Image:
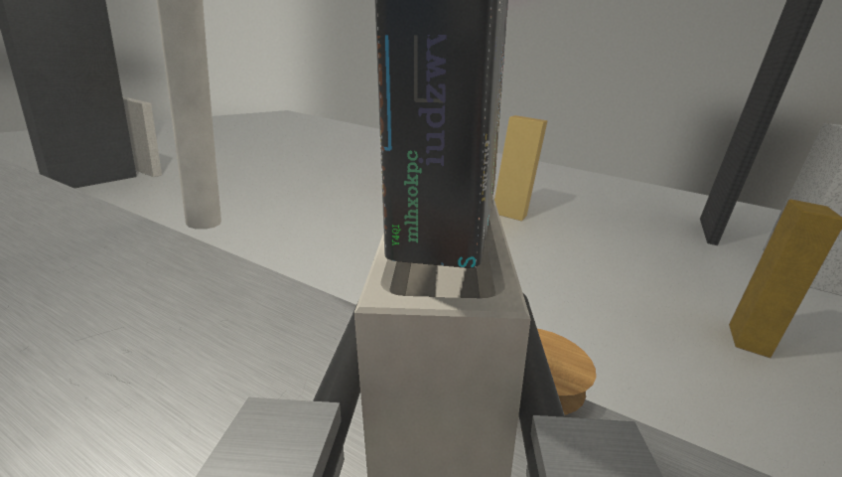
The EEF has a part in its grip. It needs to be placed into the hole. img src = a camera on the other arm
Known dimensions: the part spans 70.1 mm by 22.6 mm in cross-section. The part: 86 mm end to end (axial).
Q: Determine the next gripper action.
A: Roll the part 8.3° counterclockwise, as seen from its back end. Move the part 2 mm left and 2 mm closer to the camera. Then slide it straight in.
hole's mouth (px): [444, 229]
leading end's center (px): [451, 212]
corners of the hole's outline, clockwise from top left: [412, 191], [477, 192], [498, 294], [386, 290]
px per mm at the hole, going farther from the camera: 1.3
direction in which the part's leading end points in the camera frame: [0.00, 0.92, 0.40]
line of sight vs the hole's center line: 67.3°
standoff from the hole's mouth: 4 mm
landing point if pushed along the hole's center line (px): [451, 226]
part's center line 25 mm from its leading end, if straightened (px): [454, 127]
